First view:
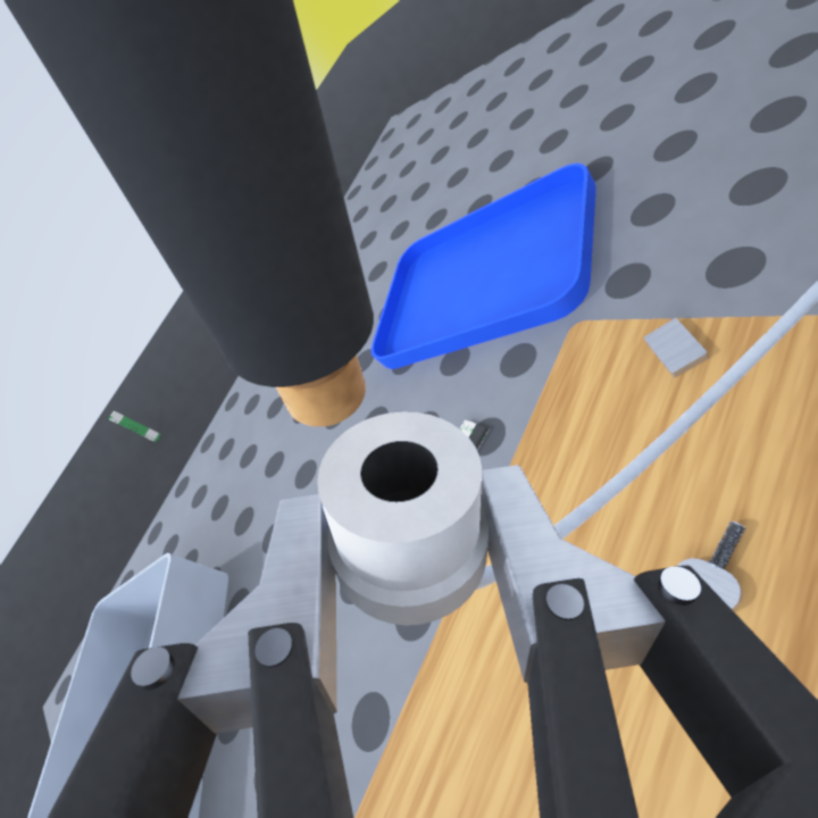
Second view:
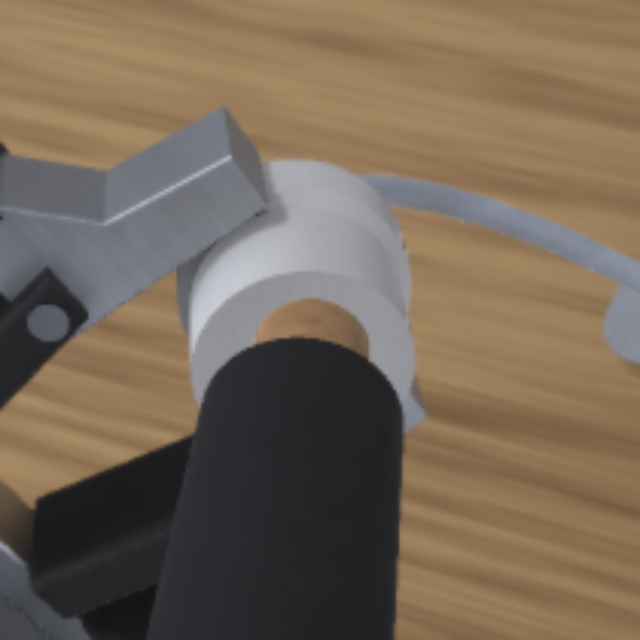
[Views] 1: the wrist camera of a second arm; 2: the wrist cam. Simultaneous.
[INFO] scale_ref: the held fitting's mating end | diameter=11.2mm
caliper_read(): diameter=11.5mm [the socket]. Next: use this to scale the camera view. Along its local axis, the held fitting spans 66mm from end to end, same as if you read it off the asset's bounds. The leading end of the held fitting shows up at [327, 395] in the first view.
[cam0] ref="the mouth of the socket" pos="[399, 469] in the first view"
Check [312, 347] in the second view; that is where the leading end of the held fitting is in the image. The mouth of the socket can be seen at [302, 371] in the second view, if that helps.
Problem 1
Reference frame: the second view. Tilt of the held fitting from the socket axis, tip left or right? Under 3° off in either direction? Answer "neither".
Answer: right

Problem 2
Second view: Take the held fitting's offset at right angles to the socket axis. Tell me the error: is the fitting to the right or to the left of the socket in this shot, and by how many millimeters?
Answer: To the right, 1 millimeter

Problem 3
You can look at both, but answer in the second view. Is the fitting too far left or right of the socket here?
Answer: right

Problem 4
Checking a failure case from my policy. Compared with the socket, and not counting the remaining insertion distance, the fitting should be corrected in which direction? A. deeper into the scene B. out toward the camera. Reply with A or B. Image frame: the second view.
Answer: A
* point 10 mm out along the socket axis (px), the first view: [392, 422]
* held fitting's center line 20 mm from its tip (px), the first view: [277, 277]
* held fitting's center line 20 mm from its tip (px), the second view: [294, 476]
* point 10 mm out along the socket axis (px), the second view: [309, 426]
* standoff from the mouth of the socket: 11 mm
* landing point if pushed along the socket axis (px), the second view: [304, 287]
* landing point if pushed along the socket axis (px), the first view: [341, 449]

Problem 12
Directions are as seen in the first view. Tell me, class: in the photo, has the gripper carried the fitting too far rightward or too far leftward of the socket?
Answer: It has carried it too far leftward.

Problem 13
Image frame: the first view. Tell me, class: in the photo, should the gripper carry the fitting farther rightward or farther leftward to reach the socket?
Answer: It should carry it farther rightward.
